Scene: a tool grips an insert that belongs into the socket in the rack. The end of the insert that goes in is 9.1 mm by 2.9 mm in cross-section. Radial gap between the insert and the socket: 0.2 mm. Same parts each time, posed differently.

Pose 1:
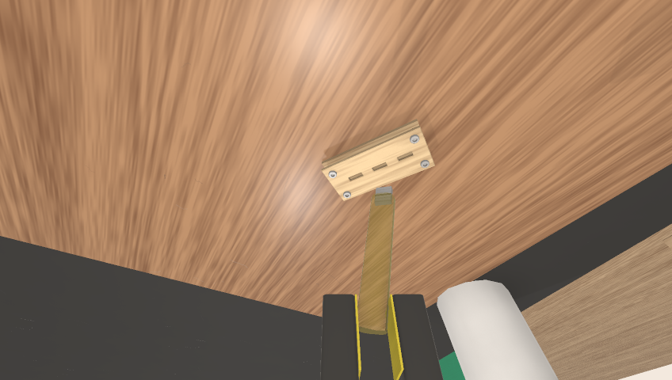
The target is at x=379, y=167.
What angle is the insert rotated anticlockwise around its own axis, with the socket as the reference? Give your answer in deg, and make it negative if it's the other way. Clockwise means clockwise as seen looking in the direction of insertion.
-8

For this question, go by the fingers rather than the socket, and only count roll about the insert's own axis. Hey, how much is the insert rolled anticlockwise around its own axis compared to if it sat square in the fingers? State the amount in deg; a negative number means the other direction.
21

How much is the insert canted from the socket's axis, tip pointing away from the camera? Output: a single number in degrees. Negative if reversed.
-4

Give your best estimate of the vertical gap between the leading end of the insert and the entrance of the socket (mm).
26.0 mm

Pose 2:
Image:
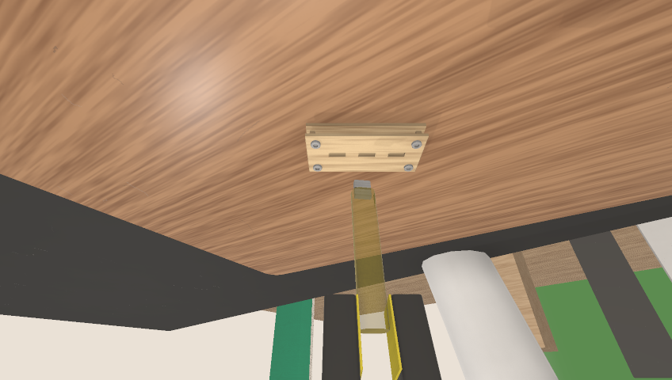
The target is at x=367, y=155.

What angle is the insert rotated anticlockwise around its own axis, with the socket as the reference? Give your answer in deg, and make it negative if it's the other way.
-8

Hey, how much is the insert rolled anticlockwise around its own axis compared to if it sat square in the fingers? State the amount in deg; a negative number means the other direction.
-8

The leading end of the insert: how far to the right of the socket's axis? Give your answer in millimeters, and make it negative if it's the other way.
-4.0

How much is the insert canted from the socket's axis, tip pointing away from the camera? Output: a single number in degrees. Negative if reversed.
3

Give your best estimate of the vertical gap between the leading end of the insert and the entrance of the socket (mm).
16.8 mm

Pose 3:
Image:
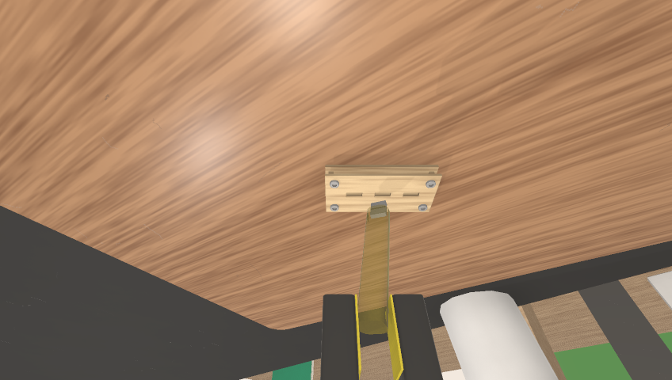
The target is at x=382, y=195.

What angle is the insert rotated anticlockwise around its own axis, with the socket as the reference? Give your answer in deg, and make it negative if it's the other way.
22

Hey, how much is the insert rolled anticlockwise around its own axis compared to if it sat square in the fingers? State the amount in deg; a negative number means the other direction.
21

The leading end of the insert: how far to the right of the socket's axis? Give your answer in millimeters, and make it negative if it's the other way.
-3.1

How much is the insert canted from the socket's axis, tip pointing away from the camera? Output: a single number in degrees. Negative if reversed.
9

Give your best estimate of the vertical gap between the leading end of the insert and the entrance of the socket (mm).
4.2 mm

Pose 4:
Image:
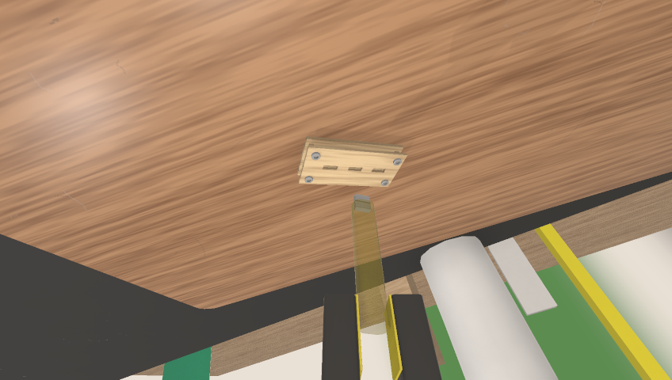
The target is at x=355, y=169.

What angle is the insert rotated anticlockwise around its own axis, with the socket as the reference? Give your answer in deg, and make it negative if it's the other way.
0

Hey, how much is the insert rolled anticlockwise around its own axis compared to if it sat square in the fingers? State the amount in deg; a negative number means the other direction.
-15

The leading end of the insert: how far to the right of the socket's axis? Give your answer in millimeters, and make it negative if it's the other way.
-1.7

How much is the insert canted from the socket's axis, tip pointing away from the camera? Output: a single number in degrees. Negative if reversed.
12

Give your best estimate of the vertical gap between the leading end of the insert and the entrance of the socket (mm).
25.4 mm

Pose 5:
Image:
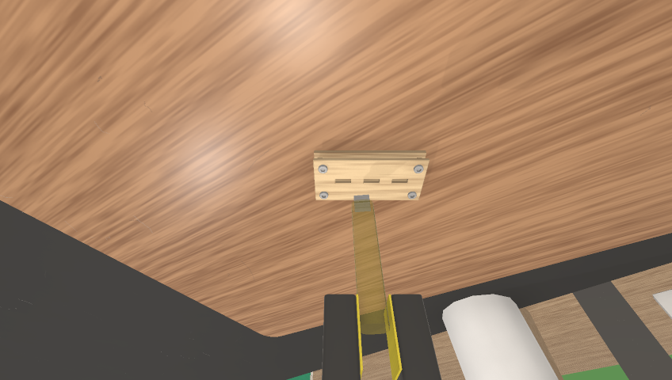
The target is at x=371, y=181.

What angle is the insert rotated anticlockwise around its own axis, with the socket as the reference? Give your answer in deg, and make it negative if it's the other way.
6

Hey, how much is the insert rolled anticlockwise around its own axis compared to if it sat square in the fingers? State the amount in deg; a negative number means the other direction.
6

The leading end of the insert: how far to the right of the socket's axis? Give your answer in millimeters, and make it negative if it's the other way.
-7.2

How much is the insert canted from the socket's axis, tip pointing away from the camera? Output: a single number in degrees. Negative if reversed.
0

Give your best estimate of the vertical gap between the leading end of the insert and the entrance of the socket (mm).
9.3 mm
